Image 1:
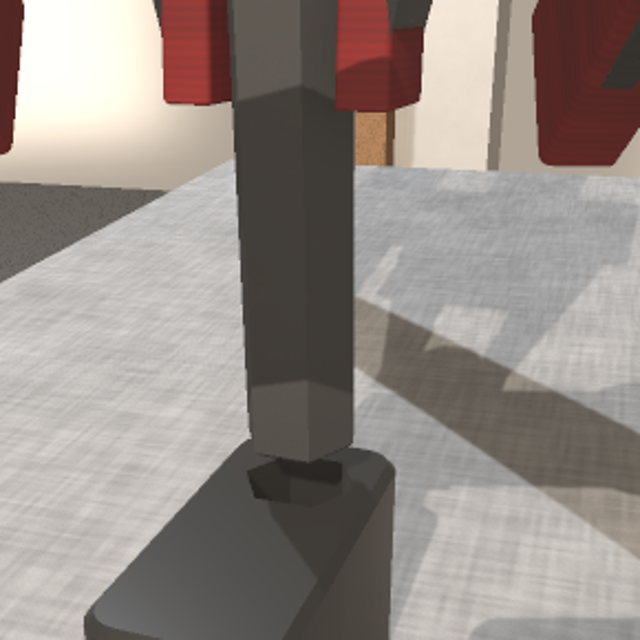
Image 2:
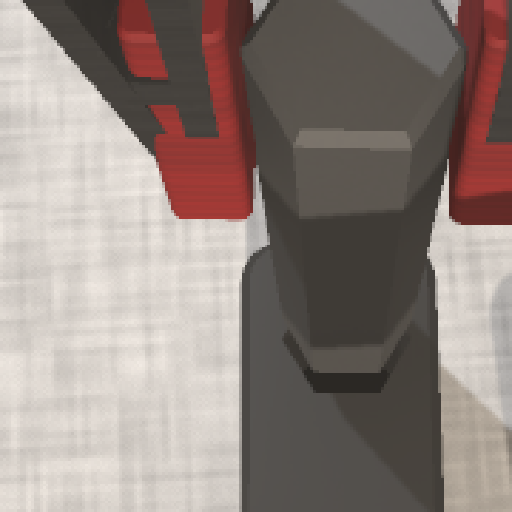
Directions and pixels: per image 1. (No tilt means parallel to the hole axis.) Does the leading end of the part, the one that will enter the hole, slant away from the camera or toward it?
away
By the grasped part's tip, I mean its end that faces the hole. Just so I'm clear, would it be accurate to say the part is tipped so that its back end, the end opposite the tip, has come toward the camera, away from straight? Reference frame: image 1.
Yes
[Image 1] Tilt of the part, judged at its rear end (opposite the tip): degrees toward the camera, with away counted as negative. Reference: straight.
3°
